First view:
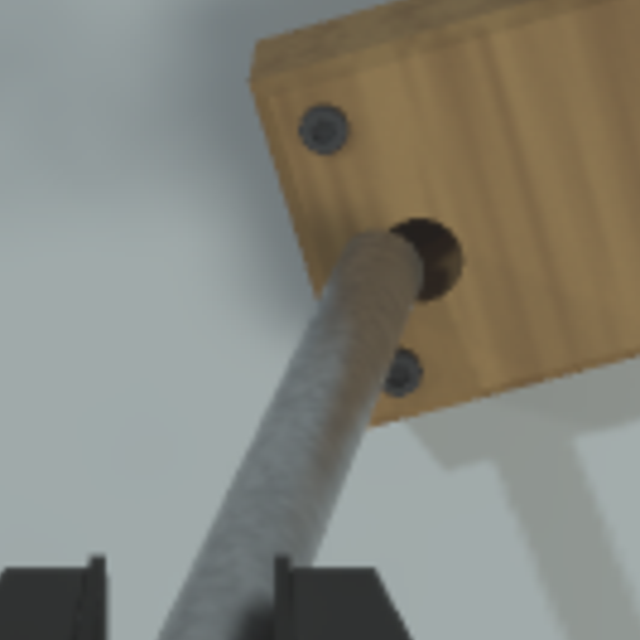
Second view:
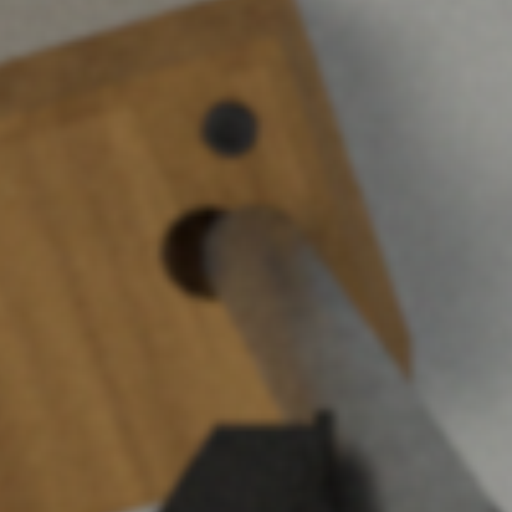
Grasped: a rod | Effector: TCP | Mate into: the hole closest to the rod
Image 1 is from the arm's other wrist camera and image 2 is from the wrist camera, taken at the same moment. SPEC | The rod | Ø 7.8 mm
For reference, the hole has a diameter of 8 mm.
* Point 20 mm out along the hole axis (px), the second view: x=187, y=367
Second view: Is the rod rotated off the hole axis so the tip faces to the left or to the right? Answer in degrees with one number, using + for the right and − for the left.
-11
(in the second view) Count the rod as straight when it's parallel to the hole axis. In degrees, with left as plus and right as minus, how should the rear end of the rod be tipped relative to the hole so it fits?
+11°
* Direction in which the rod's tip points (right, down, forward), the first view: [0.25, -0.35, 0.90]
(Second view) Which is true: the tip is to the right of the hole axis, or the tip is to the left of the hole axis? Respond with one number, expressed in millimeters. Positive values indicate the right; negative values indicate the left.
3.3
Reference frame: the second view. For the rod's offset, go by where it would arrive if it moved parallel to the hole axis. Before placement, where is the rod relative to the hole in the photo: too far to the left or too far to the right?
It's too far to the right.
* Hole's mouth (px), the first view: x=419, y=260
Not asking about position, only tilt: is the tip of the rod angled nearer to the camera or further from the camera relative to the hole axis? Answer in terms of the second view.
Further
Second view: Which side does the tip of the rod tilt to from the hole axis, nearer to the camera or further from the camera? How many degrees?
Further, 11°
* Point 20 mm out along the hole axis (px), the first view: x=428, y=342
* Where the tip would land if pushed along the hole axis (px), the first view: x=381, y=264
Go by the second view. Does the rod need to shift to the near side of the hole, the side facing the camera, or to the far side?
far
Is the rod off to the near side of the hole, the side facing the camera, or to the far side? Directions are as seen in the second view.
near
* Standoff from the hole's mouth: 1.2 mm
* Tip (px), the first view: x=381, y=269
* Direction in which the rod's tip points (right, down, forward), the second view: [-0.25, -0.06, 0.97]
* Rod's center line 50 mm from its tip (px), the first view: x=235, y=606
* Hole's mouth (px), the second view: x=210, y=253
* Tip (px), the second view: x=254, y=253
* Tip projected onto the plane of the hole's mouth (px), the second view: x=254, y=247
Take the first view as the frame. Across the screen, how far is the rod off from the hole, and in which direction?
3.5 mm to the left
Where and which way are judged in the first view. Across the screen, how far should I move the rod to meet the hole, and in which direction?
3.5 mm to the right
